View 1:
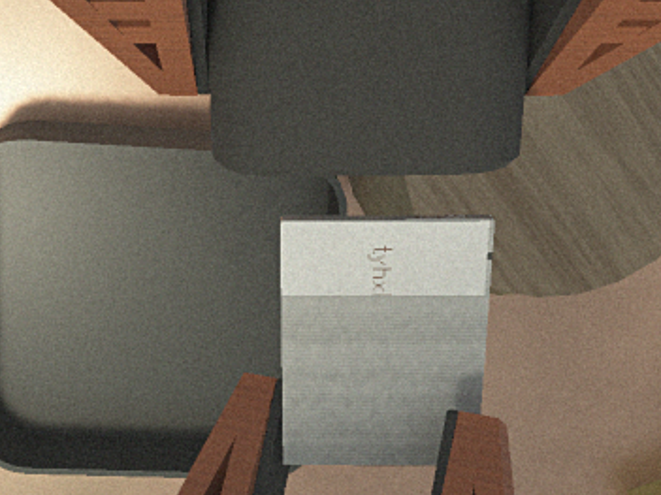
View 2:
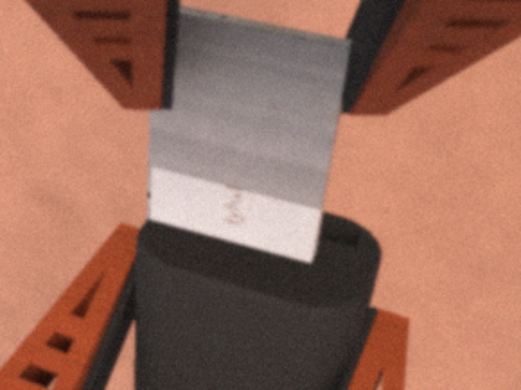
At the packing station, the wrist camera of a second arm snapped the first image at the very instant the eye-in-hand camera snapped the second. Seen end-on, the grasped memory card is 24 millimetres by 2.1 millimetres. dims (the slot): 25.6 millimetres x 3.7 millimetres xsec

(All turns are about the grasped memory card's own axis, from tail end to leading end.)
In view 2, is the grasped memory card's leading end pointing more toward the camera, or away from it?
Away
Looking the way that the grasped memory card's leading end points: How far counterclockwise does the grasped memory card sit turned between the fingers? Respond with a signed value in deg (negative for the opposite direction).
-21
